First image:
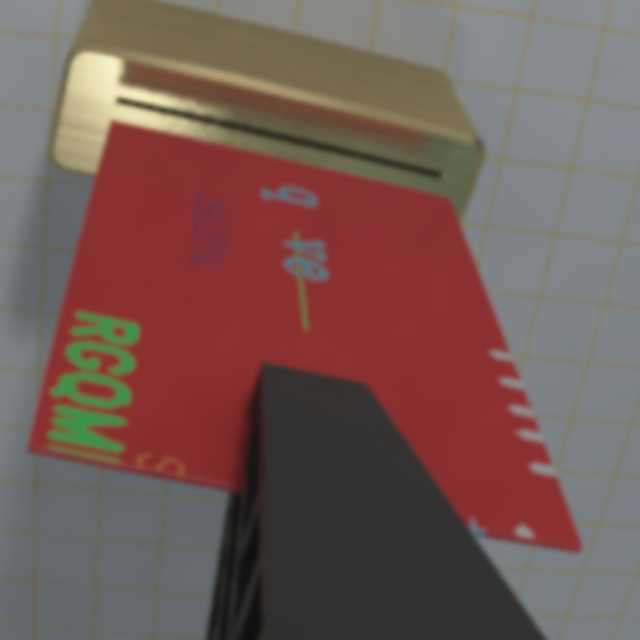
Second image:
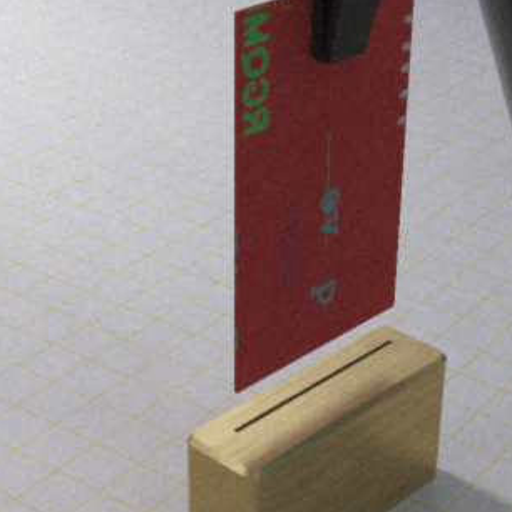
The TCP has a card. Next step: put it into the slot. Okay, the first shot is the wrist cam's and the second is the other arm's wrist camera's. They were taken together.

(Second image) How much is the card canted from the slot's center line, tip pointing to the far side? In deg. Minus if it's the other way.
0
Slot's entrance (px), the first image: [281, 137]
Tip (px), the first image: [283, 160]
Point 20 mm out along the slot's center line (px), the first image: [286, 185]
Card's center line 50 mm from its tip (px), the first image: [298, 317]
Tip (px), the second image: [318, 347]
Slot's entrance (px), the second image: [317, 383]
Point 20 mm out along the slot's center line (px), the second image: [320, 310]
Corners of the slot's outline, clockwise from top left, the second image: [236, 428], [386, 341], [391, 343], [240, 431]
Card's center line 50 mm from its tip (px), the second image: [325, 148]
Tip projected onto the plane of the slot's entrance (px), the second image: [317, 383]
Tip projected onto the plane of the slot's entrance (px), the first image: [280, 137]
